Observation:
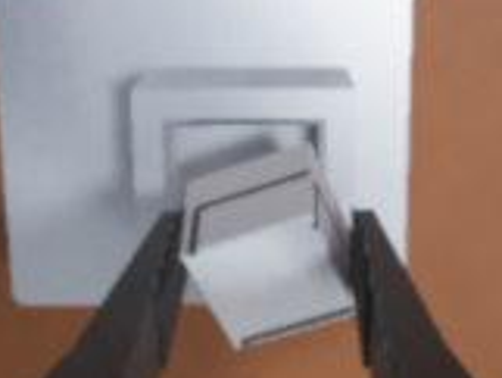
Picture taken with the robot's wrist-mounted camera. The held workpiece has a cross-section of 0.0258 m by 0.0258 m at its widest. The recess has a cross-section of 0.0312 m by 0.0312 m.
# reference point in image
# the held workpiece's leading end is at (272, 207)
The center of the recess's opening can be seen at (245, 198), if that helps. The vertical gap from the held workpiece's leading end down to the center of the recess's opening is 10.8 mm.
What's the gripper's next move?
Tilt the held workpiece's rear end 21° towards the camera, pivoting on its leading end. Roll it 22° clockwise, as seen from its rear end. Move the held workpiece 6 mm left. Then push it straight in.
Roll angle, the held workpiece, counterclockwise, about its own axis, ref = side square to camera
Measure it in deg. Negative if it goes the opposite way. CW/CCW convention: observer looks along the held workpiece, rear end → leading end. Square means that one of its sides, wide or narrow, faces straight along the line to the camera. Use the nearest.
+23
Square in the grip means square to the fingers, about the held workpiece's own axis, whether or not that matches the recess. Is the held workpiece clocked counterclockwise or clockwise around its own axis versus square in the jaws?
Counterclockwise
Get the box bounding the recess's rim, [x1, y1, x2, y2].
[170, 126, 318, 267]
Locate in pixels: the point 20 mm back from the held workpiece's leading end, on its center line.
(271, 272)
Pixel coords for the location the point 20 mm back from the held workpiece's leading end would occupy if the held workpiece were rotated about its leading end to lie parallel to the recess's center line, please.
(272, 239)
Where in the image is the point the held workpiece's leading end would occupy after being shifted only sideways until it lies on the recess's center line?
(243, 213)
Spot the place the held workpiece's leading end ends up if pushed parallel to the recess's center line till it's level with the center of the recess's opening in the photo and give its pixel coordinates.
(273, 193)
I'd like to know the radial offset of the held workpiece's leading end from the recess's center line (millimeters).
6 mm
